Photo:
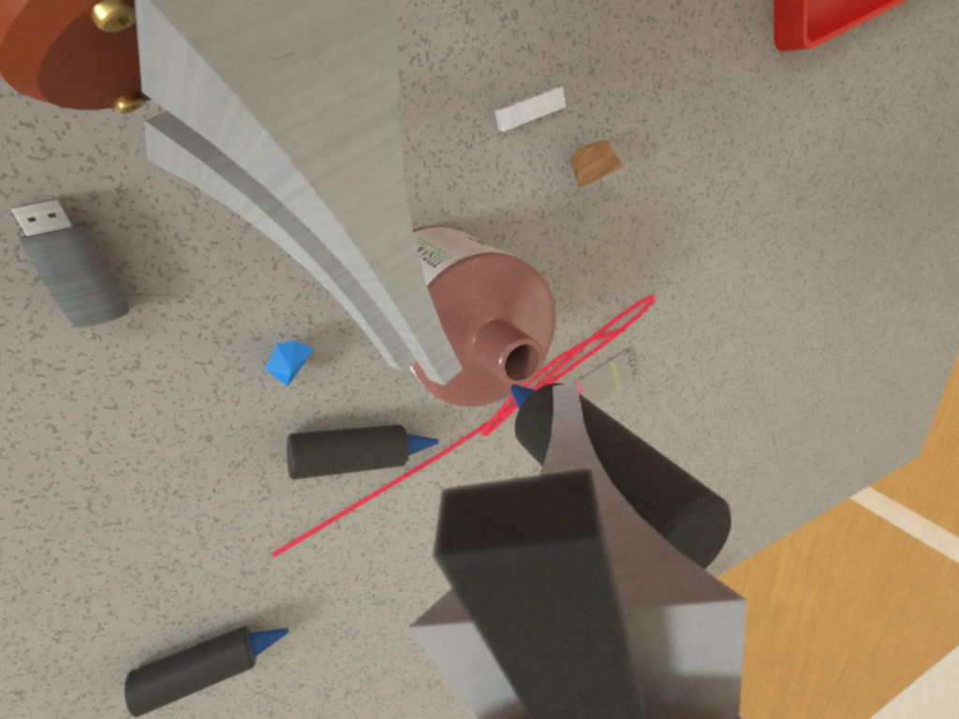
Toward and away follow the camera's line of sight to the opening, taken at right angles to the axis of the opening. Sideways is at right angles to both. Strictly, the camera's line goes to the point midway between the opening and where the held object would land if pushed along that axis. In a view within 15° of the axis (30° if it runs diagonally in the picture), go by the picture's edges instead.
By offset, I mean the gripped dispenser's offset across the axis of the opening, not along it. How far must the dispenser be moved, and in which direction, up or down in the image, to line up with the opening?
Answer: 7 mm up
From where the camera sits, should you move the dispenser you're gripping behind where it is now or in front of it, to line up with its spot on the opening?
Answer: Behind
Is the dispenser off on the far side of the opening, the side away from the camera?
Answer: No
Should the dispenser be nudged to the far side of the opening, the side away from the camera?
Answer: Yes
